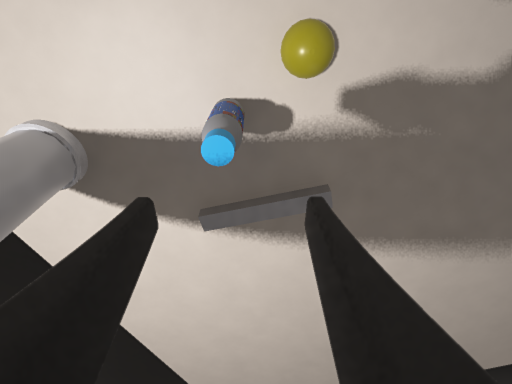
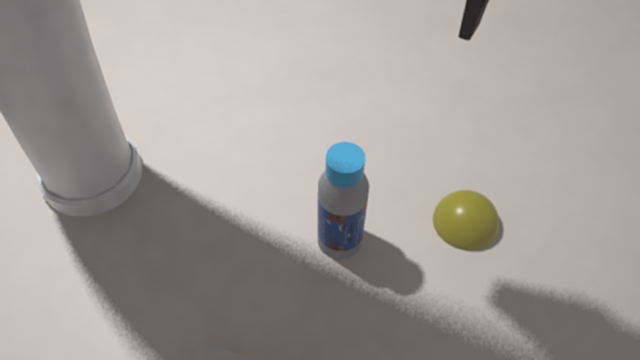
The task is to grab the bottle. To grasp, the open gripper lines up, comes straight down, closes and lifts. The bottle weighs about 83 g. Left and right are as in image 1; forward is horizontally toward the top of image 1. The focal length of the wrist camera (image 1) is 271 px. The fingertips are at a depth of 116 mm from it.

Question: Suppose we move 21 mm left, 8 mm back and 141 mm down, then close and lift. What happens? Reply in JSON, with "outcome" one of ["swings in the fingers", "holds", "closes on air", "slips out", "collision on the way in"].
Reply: {"outcome": "holds"}

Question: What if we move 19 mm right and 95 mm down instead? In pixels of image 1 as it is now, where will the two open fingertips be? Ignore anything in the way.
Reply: (222, 137) and (310, 137)

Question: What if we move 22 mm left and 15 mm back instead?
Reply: (113, 240) and (254, 239)

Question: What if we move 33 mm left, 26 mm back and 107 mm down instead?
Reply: (161, 163) and (240, 162)

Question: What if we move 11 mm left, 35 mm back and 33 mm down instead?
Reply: (166, 229) and (273, 228)
